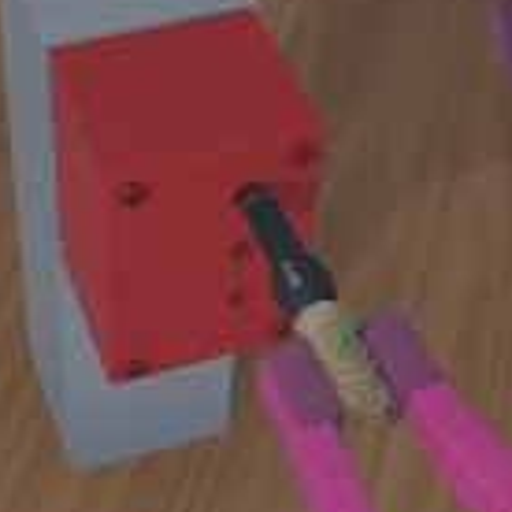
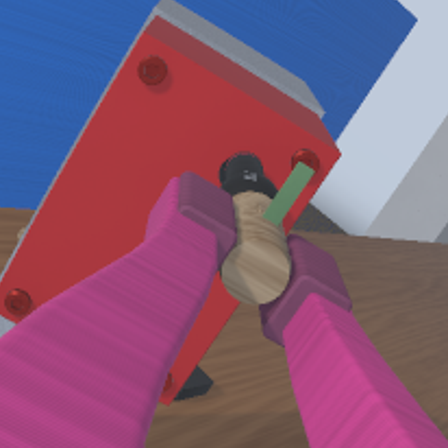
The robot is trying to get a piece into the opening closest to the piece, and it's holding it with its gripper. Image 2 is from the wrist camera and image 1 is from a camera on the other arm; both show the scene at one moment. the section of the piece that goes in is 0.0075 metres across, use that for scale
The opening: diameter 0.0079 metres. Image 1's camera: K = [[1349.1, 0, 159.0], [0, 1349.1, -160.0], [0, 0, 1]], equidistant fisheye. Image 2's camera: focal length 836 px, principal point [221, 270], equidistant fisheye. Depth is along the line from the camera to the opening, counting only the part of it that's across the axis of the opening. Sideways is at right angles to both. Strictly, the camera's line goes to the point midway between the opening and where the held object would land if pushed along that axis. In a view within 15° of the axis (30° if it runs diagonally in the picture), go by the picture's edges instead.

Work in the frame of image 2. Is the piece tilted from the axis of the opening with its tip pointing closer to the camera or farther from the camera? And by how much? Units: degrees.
0 degrees

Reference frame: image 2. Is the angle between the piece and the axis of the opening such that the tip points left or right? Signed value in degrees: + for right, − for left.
0

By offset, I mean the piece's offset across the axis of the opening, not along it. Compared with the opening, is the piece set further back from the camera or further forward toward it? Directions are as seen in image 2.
Further forward

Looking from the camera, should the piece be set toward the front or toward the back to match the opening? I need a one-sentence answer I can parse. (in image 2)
It should be set toward the back.

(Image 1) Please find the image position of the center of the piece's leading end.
[256, 199]

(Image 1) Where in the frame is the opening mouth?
[250, 195]

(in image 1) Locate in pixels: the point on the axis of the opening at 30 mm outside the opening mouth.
[307, 301]

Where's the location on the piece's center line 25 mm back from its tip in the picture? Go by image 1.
[303, 288]

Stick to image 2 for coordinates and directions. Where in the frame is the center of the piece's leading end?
[244, 169]

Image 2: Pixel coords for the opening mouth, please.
[237, 174]

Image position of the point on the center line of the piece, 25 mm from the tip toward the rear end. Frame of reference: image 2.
[248, 207]

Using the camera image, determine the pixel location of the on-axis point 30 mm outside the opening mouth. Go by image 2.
[243, 222]

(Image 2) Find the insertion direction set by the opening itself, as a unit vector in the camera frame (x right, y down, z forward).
[-0.01, -0.38, 0.93]

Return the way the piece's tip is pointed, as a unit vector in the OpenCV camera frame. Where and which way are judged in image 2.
[0.00, -0.37, 0.93]

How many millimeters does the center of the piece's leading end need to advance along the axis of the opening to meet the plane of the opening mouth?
3 mm

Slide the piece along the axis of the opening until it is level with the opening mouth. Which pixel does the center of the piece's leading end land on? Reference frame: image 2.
[243, 164]

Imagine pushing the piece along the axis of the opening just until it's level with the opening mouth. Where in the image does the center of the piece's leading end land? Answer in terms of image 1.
[250, 188]
